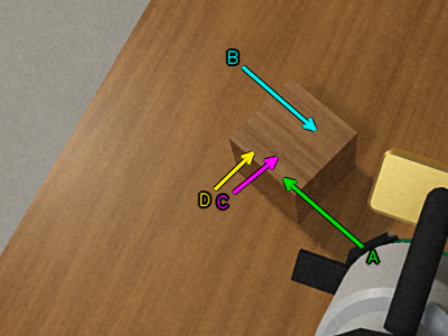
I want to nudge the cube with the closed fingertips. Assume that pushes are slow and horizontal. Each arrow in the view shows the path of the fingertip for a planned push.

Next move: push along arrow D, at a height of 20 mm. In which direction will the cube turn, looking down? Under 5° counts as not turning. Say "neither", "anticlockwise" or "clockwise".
clockwise
